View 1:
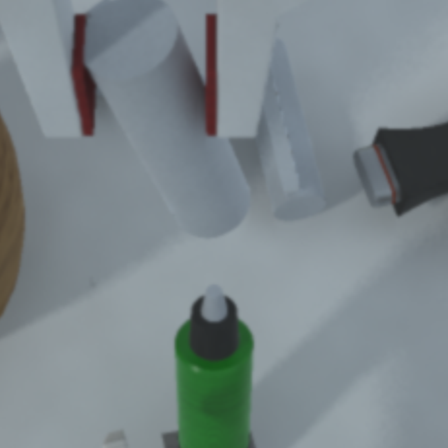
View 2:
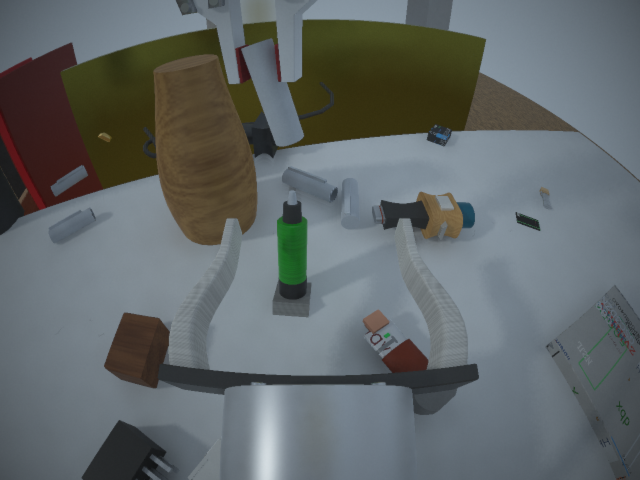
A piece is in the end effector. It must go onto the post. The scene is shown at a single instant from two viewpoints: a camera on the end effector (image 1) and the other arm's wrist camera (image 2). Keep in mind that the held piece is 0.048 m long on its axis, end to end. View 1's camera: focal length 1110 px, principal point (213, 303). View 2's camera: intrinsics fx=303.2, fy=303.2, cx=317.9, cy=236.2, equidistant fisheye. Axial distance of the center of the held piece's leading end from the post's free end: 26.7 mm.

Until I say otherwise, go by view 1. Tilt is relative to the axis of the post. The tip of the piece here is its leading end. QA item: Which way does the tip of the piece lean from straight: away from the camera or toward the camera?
The tip leans 16° away from the camera.
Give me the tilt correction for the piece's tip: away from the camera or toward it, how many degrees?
Toward the camera, 16°
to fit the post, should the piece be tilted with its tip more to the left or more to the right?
left
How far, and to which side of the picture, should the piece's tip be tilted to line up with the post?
14° to the left
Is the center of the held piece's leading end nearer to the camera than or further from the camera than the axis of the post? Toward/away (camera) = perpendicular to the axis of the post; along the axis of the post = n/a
nearer
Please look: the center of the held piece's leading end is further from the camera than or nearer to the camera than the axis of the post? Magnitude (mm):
nearer, 3 mm
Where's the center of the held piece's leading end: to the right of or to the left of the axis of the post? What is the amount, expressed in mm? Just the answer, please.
0 mm
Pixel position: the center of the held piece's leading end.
(212, 203)
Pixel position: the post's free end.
(214, 290)
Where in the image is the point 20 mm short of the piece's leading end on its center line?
(182, 143)
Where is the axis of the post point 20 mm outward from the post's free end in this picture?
(214, 218)
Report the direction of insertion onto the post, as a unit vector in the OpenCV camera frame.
[0.00, 0.64, 0.77]
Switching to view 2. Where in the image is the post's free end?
(292, 191)
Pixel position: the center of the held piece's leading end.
(290, 140)
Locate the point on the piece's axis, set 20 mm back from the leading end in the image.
(276, 101)
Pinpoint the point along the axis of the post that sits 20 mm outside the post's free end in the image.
(292, 152)
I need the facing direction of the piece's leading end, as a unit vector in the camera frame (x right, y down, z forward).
[0.27, 0.75, 0.61]
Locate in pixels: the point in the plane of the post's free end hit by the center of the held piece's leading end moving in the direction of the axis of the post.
(289, 193)
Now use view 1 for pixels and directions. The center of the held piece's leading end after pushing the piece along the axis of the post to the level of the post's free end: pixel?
(212, 301)
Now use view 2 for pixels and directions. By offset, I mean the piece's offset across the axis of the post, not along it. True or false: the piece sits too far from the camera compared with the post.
False
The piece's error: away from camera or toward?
Toward the camera.
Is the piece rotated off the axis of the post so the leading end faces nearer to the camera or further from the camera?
further
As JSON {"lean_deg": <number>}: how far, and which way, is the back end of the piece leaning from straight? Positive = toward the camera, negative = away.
{"lean_deg": 11}
